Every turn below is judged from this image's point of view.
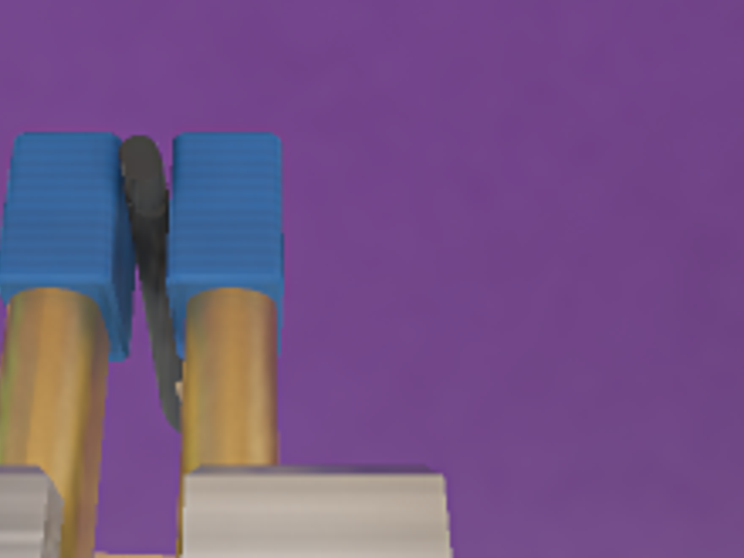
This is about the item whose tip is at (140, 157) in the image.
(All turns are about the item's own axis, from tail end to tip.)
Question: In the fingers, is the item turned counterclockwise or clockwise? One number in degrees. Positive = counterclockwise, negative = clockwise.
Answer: 20
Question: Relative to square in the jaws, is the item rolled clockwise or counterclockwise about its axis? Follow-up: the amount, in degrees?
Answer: Counterclockwise, 20°
